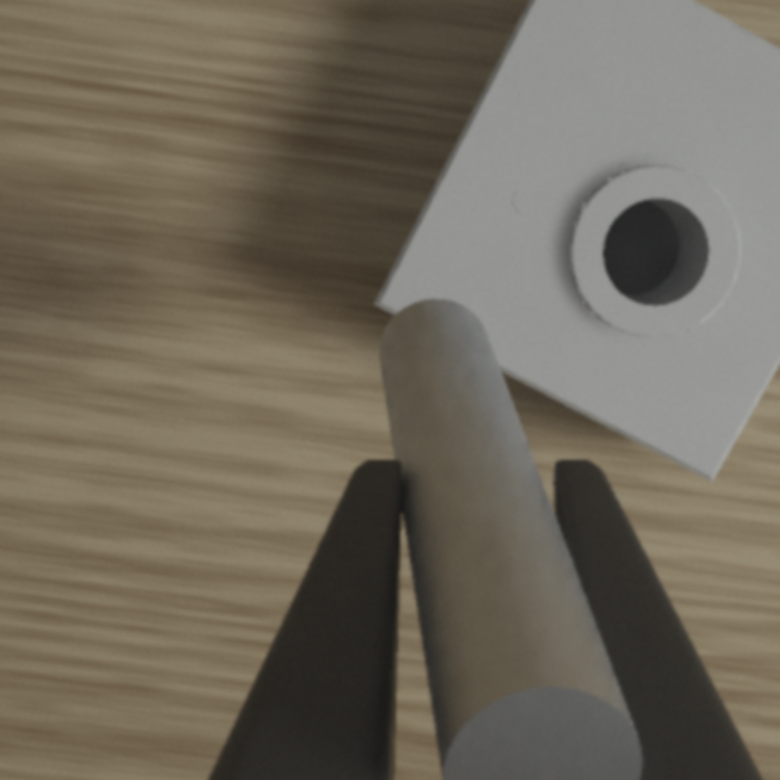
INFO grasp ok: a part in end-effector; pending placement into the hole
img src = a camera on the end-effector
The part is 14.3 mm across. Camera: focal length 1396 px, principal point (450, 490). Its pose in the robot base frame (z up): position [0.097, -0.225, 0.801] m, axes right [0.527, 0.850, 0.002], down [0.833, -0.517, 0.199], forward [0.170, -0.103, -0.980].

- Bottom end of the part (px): (434, 351)
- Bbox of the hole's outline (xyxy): [602, 198, 708, 305]
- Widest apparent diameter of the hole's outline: 109 px
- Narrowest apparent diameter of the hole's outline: 105 px
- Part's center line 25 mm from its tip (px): (453, 426)
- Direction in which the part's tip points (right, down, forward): [-0.10, -0.42, 0.90]

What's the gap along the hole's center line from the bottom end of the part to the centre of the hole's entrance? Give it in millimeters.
Hard to tell from nearly end-on: probably 11 to 33 mm. A look from the side would help.
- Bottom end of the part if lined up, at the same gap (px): (679, 257)
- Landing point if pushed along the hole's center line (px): (435, 337)

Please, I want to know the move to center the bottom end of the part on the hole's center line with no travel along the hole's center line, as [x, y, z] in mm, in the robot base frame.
[6.2, 32.8, 0.0]

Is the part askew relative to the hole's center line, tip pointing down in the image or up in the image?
Up

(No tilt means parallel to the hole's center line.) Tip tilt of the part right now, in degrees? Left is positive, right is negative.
+5°

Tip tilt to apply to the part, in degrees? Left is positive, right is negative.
-5°

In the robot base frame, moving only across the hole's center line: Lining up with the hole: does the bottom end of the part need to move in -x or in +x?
+x

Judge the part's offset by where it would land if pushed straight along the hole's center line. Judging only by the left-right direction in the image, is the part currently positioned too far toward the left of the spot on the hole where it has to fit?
Yes

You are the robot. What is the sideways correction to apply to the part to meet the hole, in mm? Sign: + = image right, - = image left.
+31.2 mm

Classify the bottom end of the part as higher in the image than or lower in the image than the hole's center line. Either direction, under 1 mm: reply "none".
Lower
